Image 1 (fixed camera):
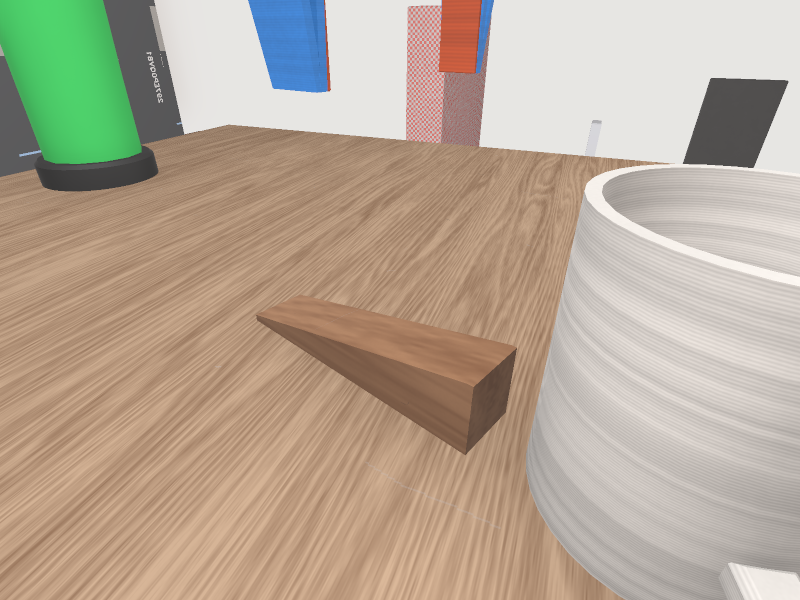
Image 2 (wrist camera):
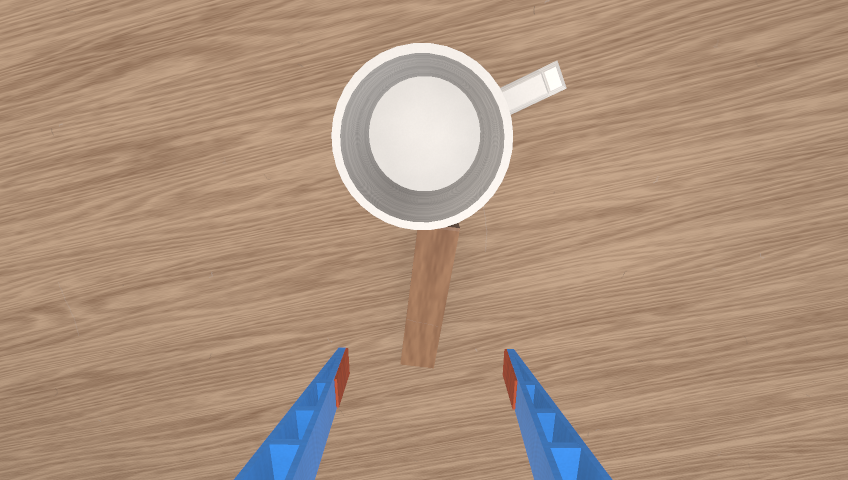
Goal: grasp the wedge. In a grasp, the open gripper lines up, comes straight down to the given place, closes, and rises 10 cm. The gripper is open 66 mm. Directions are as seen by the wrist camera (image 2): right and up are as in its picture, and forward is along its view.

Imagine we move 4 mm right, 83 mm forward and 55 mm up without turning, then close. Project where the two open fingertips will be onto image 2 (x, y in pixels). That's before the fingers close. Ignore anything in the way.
[379, 234] and [482, 234]

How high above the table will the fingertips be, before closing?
5 mm

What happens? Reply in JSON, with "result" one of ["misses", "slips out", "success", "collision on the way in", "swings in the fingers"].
{"result": "success"}
